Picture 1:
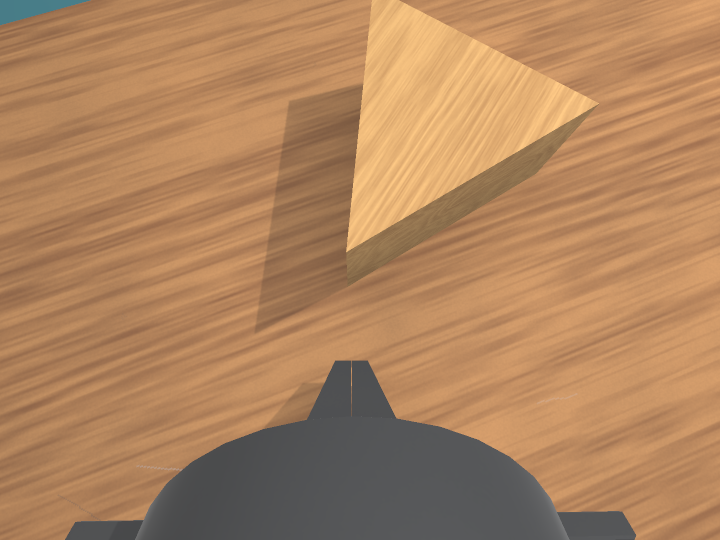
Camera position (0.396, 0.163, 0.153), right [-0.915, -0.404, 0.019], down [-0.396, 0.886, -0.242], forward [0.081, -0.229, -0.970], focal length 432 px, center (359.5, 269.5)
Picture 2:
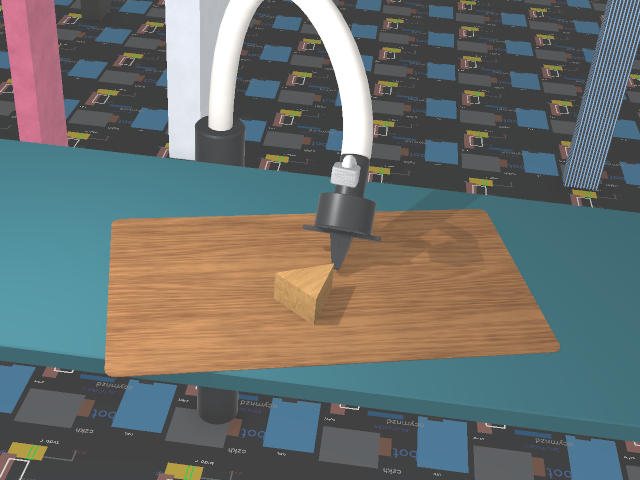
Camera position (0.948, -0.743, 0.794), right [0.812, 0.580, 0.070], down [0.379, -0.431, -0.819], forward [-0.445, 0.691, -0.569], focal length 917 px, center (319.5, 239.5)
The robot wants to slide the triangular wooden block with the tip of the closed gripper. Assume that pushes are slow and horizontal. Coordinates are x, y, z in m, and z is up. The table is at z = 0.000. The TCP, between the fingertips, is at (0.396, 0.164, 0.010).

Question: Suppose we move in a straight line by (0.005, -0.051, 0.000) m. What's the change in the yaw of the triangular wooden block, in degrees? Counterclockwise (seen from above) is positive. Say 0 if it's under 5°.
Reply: -13

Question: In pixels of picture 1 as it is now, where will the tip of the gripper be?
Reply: (396, 235)

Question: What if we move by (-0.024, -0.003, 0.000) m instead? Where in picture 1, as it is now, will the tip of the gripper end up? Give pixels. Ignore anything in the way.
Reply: (423, 400)

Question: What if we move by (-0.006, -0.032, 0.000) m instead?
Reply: (405, 297)

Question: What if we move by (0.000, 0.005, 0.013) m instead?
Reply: (344, 396)
